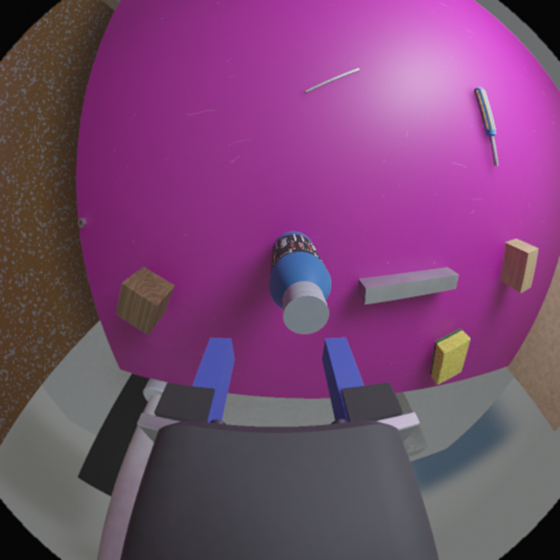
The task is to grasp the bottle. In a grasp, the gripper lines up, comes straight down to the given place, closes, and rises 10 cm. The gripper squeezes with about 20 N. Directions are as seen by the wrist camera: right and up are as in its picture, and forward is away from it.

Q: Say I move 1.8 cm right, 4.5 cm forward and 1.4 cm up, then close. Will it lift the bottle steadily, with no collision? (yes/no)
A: yes

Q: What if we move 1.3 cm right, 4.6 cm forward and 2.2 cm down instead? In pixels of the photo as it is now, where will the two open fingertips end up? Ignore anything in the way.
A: (264, 358) and (326, 357)

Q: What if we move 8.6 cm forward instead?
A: (252, 319) and (305, 319)

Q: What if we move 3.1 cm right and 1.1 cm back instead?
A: (293, 356) and (385, 350)

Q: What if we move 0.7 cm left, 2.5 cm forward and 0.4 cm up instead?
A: (229, 330) and (304, 331)

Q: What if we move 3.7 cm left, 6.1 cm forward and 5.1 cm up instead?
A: (204, 260) and (261, 260)

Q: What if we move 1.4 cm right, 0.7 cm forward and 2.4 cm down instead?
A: (262, 383) and (342, 380)

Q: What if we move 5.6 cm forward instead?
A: (248, 326) and (309, 326)

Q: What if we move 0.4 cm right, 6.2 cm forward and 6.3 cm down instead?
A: (256, 394) and (311, 393)
